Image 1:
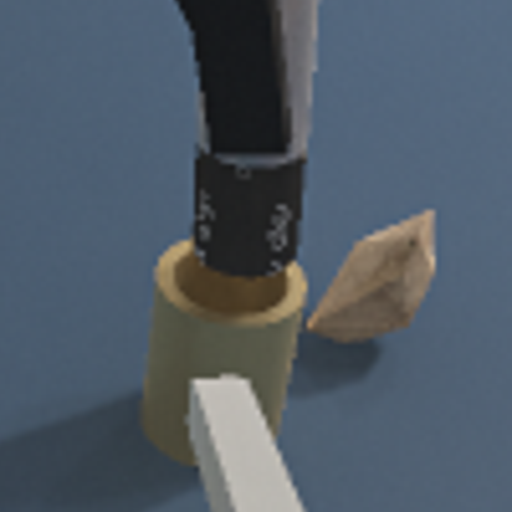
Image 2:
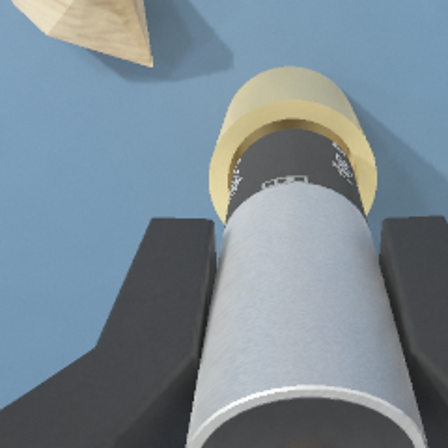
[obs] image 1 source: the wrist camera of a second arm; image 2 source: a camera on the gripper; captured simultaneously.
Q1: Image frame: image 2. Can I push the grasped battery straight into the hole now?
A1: Not yet. Tilt the grasped battery's tail end 4° nearer to the camera, pivoting on its leading end. Move the grasped battery 1.7 mm further from the camera. Then guide it straight in.
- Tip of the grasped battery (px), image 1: [244, 248]
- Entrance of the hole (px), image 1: [231, 278]
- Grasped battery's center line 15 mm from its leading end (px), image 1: [249, 183]
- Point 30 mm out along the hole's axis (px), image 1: [249, 150]
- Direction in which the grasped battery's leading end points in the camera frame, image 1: [0.05, 0.84, 0.54]
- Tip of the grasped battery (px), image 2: [293, 185]
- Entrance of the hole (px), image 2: [292, 181]
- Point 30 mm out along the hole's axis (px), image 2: [296, 244]
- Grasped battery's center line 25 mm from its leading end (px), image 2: [296, 251]
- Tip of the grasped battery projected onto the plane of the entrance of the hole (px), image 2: [293, 172]
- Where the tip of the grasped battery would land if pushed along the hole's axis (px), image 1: [240, 280]
